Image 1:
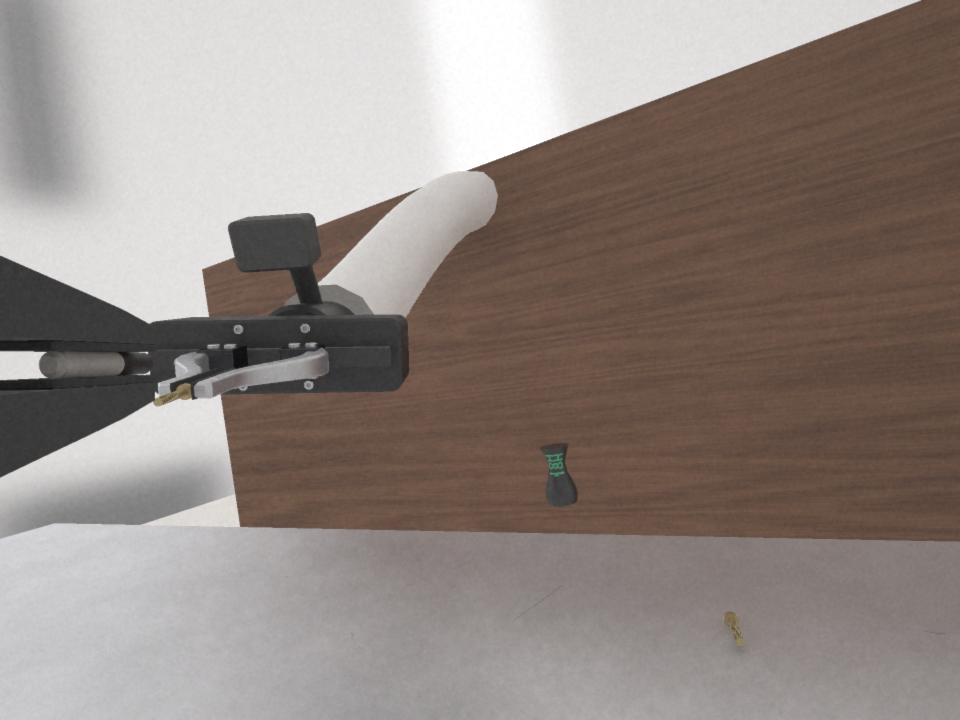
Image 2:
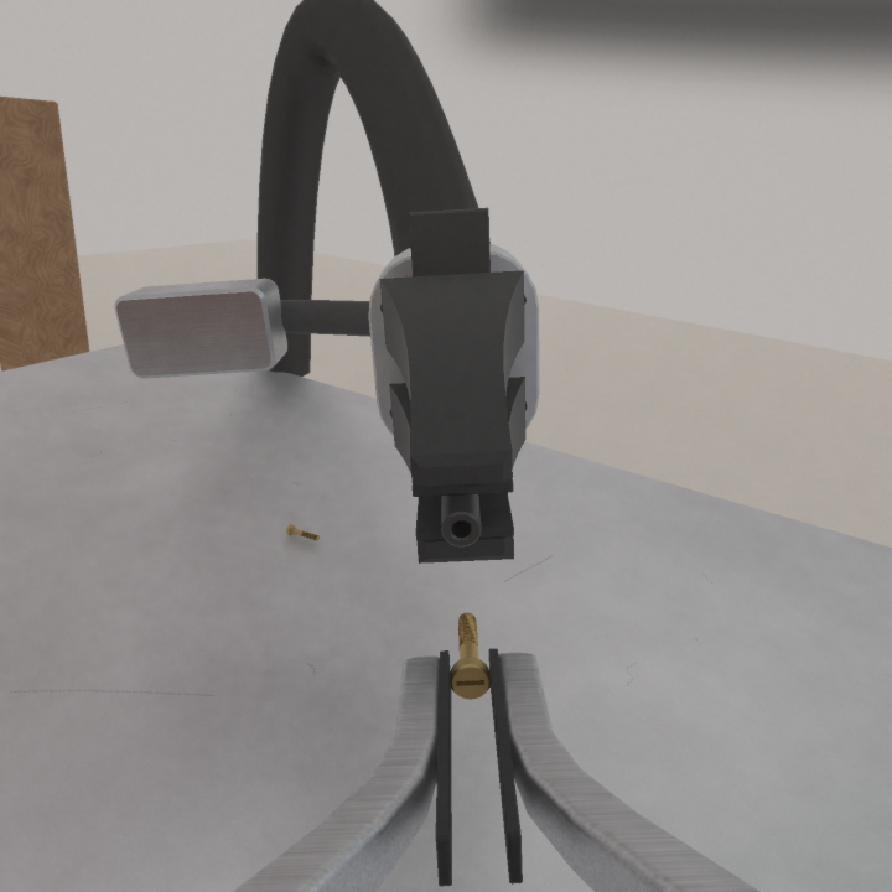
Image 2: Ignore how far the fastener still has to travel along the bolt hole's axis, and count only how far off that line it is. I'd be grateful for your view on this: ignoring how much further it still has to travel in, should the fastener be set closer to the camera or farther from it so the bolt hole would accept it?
closer
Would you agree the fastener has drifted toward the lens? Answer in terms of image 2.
No
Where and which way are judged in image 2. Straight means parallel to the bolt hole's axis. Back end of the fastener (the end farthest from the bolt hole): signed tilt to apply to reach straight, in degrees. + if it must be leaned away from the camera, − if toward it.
8°
